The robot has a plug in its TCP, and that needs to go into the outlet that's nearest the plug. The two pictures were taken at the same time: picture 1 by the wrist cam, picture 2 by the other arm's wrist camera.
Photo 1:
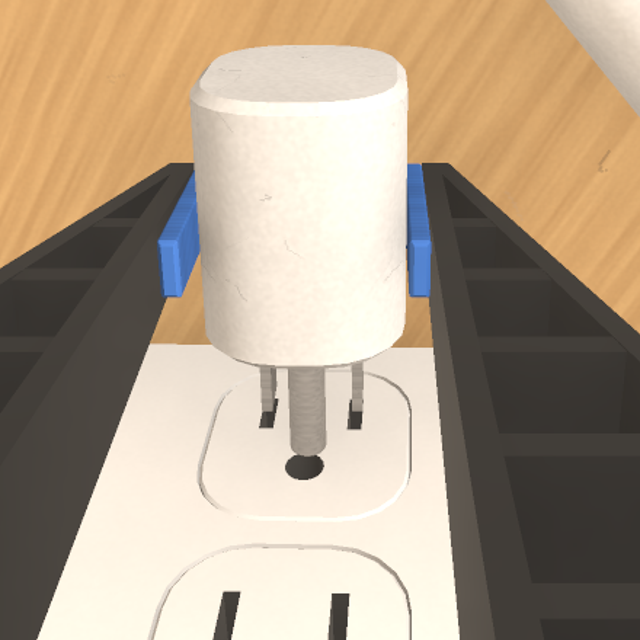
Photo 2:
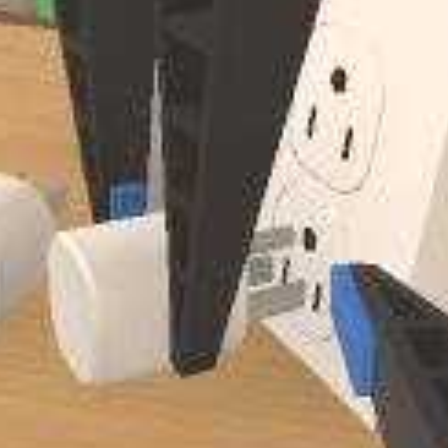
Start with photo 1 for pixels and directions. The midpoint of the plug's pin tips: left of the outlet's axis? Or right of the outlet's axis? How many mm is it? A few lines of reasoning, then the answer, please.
Tip at (311, 421), outlet at (308, 437)
Gap along the axis ≈ 3.8 mm
Pushed straight in, it lands at (312, 443)
Its miss has a component of 3.3 px right
Scale that way ≈ 7.11 px/mm
Offset = 3.3 / 7.11 = 0.5 mm
=> 0.5 mm right

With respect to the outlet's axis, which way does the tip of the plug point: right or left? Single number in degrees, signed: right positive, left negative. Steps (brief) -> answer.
Tip at (311, 421)
50 mm back along its center line: (301, 71)
If it were straight, that would be at (296, 81)
The difference has a component of 5.6 px right
At about 8.39 px/mm, that's 5.6 / 8.39 = 0.7 mm
Its tail end leans asin(0.7 / 50) = 1° that way, so its tip points left
=> -1

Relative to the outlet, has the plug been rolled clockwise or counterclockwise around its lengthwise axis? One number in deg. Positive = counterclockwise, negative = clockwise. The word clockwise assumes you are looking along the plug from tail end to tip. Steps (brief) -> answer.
Across its tip, its midline runs from (260, 421) to (362, 421)
Matched to the outlet, that would run from (260, 420) to (362, 422)
So it's rolled about 2° counterclockwise
=> 2

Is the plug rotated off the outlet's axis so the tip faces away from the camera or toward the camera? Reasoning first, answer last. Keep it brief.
Tip at (311, 421)
50 mm back along its center line: (301, 71)
If it were straight, that would be at (296, 81)
The difference has a component of 10.7 px away from the camera
At about 2.76 px/mm, that's 10.7 / 2.76 = 3.9 mm
Its tail end leans asin(3.9 / 50) = 4° that way, so its tip points toward the camera
=> toward

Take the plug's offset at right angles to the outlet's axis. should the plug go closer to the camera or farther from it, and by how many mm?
farther from the camera, 1.3 mm

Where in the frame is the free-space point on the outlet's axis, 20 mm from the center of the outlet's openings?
(303, 318)

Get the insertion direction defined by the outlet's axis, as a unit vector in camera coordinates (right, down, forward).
[0.01, 0.91, 0.41]

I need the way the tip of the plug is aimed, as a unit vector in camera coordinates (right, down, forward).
[0.00, 0.94, 0.34]

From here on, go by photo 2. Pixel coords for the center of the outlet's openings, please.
(304, 263)

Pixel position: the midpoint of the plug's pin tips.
(289, 259)

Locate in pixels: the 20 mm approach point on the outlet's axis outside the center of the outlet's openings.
(225, 276)

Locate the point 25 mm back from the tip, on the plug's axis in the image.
(186, 284)

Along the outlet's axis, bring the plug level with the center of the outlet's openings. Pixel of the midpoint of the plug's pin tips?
(304, 257)

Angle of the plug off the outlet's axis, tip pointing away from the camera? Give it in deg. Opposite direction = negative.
-3
